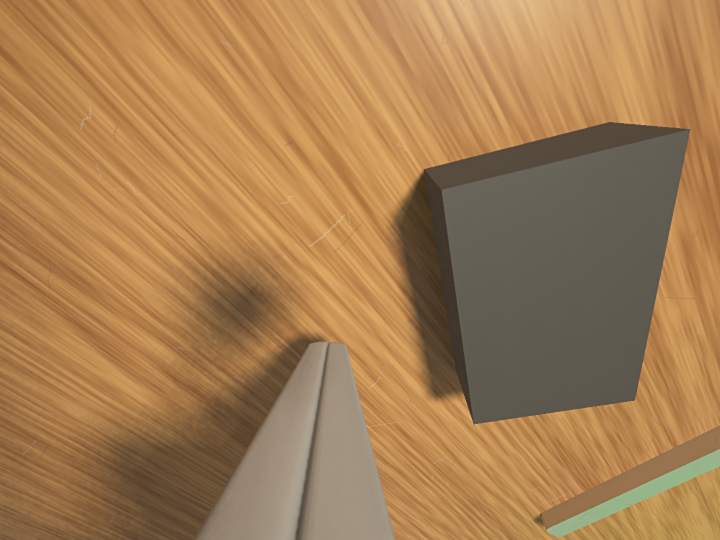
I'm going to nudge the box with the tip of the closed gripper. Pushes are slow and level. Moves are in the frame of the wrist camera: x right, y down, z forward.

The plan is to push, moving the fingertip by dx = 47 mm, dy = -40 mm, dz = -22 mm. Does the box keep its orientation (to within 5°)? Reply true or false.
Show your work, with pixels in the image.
The push goes from (328, 346) to (492, 217).
In the image, it goes mostly right.
The center of mass is at (534, 289). Projected to the push's height, it's at (547, 305).
The push's line passes above the center of mass.
Pushing right, above the center of mass, turns it clockwise.
Answer: false

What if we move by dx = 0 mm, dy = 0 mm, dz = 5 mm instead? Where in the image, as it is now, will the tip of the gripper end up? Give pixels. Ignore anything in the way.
(329, 343)

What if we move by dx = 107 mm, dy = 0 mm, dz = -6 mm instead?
(661, 351)

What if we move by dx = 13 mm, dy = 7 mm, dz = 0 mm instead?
(365, 368)
